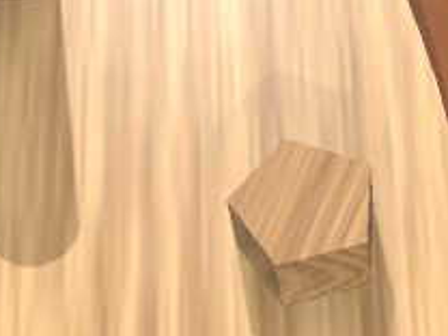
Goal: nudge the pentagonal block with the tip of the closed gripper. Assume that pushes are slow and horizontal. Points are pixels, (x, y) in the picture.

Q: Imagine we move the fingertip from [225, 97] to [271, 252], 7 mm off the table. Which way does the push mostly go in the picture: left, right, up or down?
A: down

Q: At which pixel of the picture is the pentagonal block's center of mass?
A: [308, 224]

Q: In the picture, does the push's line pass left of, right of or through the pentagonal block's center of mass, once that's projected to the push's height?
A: Left of it

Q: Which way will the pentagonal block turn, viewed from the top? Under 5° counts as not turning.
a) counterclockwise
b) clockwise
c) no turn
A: a
